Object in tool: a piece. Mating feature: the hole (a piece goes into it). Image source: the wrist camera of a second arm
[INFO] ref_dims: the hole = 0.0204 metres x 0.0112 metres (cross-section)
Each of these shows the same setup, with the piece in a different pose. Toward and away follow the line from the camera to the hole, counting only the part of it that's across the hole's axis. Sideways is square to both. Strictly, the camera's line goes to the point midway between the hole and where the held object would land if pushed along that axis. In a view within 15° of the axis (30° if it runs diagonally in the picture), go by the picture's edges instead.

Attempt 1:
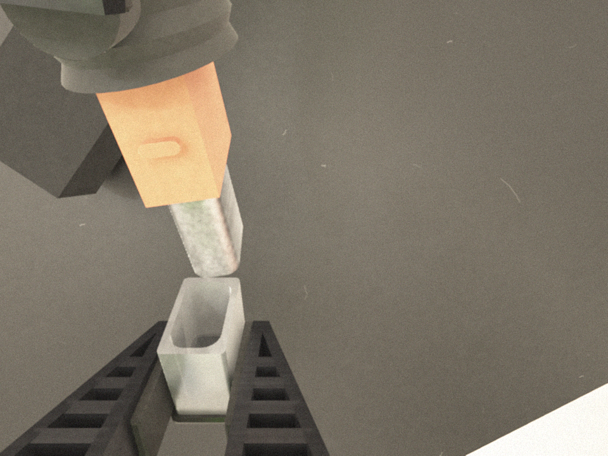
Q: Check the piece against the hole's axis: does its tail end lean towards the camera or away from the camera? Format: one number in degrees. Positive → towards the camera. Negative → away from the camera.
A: +1
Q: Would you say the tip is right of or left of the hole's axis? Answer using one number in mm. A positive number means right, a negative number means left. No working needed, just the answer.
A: +6.5
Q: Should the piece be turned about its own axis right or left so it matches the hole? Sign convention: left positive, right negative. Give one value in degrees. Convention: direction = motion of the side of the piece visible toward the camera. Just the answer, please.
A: +4
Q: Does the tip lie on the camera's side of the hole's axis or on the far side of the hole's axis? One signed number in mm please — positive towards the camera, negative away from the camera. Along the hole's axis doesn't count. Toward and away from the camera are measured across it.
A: -6.5
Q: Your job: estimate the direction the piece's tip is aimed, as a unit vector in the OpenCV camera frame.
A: [0.12, 0.79, 0.60]

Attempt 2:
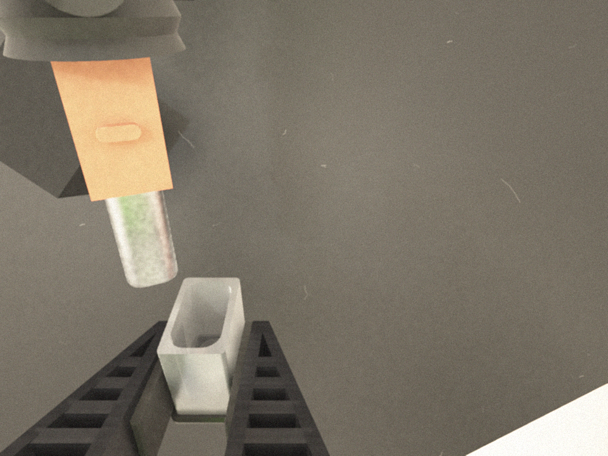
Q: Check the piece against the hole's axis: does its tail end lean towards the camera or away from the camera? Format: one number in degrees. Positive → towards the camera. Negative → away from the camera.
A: -5
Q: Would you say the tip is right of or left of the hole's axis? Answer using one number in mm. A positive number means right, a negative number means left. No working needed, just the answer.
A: -8.2
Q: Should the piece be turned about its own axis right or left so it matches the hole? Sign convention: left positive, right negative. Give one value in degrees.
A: +24
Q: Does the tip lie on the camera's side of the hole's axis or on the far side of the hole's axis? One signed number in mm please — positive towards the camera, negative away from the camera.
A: -7.4
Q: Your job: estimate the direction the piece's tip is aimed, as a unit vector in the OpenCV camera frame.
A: [0.00, 0.87, 0.49]

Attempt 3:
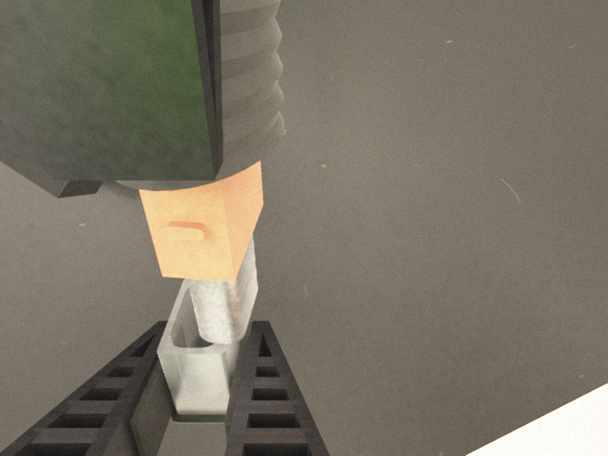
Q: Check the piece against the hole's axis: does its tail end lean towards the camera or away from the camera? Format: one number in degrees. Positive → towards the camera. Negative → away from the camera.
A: 0
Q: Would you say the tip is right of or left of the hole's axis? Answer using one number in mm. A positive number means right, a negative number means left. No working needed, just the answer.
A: +6.3
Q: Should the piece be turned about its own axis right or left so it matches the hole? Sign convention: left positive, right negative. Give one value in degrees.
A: -6
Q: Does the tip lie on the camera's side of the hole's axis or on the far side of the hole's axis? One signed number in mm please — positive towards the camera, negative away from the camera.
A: +2.0
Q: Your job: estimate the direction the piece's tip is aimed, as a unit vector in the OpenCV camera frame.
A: [0.00, 0.83, 0.56]

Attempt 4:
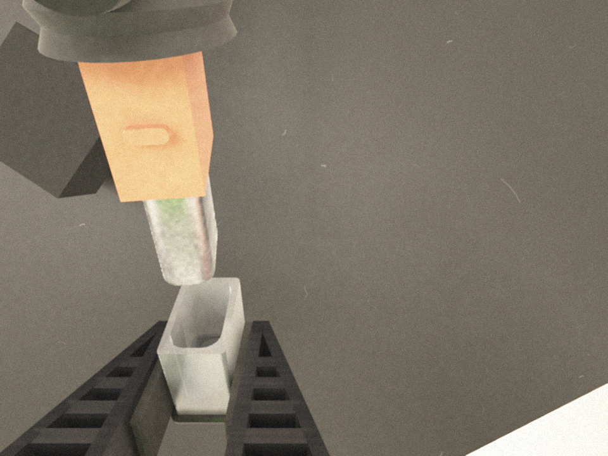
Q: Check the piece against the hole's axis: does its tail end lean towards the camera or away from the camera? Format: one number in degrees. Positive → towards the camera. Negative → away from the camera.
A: 0
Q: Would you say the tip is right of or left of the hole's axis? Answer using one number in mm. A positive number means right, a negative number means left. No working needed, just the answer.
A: +0.5
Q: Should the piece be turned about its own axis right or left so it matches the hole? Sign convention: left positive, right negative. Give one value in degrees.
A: +8
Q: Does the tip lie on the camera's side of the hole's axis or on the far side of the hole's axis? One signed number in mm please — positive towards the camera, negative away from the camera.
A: -2.1
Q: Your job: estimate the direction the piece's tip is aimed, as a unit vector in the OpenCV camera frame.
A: [0.00, 0.83, 0.56]

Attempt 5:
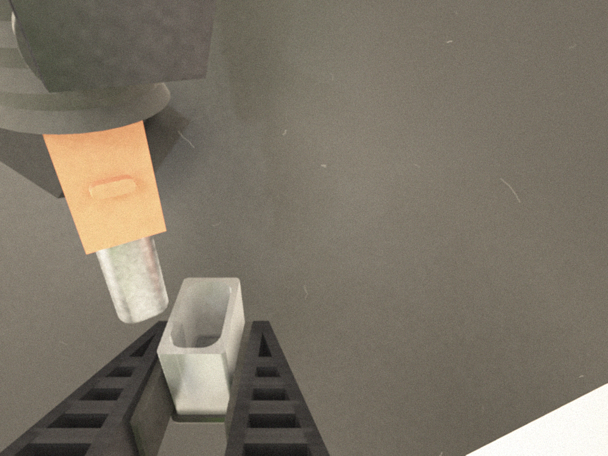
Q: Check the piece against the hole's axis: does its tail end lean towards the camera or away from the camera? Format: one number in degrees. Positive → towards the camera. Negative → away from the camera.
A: -1
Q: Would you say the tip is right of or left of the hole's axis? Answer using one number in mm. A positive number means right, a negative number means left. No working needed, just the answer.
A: -12.3
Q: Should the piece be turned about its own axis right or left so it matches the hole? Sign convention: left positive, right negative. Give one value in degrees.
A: +33
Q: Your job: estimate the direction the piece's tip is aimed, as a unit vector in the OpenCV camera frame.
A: [-0.02, 0.84, 0.55]
